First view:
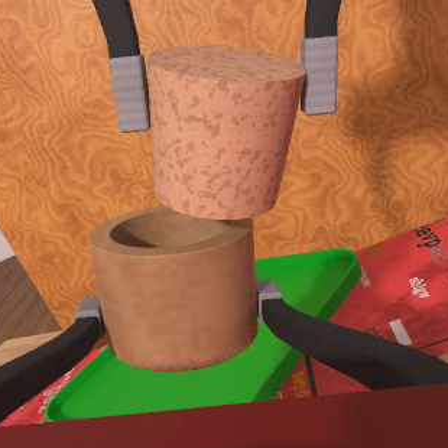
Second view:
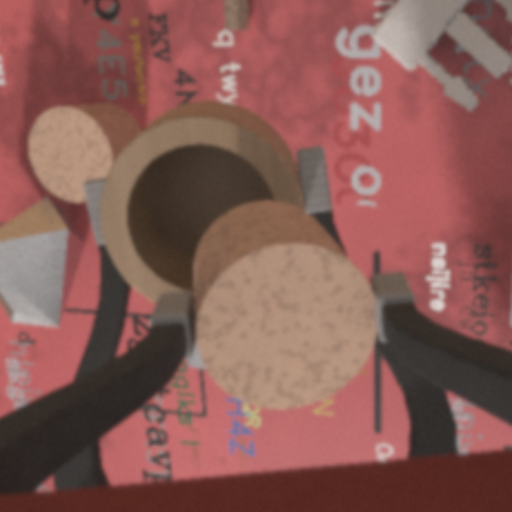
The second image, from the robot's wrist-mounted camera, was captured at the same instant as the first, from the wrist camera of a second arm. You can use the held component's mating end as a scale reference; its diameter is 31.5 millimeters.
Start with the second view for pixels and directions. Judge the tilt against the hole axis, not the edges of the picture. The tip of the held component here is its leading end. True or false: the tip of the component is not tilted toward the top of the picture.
False

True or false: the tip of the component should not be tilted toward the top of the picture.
True

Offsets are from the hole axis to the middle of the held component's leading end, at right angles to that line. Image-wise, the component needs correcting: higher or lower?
Higher

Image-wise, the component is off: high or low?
Low

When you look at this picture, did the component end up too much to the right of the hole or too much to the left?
right

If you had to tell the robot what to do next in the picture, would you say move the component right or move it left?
I'd say move it left.

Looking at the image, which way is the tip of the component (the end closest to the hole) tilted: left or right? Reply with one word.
left

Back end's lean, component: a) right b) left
a
